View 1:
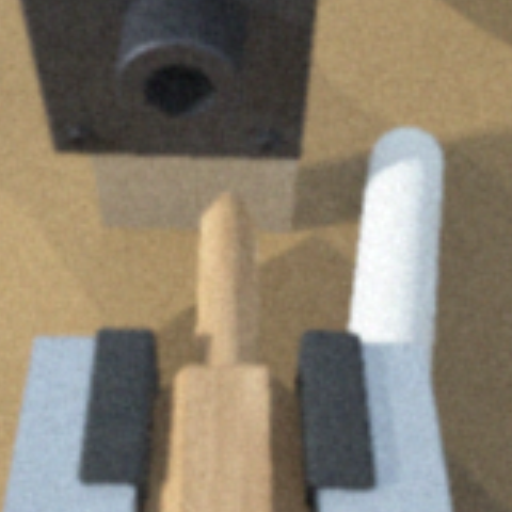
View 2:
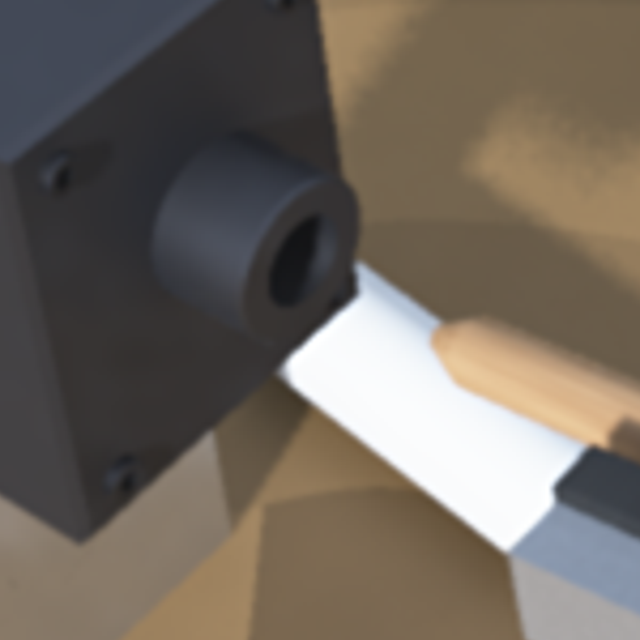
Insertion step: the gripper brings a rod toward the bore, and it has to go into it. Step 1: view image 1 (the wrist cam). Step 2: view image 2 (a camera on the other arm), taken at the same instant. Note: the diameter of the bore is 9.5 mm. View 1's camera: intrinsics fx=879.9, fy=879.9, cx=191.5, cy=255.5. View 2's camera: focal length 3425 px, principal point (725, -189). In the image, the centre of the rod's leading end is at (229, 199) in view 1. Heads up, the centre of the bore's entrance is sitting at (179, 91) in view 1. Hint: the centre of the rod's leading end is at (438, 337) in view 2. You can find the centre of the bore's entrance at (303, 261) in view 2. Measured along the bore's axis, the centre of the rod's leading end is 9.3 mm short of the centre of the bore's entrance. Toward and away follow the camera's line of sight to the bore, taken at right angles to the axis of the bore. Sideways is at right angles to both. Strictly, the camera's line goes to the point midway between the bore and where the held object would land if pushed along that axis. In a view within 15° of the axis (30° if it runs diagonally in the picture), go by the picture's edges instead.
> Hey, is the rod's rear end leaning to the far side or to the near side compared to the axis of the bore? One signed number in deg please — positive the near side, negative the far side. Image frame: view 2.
2.6
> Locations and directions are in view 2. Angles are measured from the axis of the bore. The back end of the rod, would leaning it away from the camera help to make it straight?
Yes
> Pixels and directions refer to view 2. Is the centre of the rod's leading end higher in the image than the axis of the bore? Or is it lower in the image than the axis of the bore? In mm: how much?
0.3 mm lower
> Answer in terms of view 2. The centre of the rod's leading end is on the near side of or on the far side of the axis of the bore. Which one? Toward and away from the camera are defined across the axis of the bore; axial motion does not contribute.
Far side
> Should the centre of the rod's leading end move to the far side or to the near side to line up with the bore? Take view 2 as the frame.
Near side
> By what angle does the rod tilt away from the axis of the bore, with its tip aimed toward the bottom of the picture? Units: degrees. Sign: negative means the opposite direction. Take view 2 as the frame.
3.9
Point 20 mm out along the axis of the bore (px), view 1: (166, 210)
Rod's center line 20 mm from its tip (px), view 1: (227, 321)
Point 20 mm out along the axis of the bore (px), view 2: (467, 349)
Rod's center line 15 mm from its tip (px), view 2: (563, 392)
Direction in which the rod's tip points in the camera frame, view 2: [-0.82, -0.26, 0.51]
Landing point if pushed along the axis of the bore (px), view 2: (364, 297)
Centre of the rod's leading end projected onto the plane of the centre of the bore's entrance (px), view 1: (231, 148)
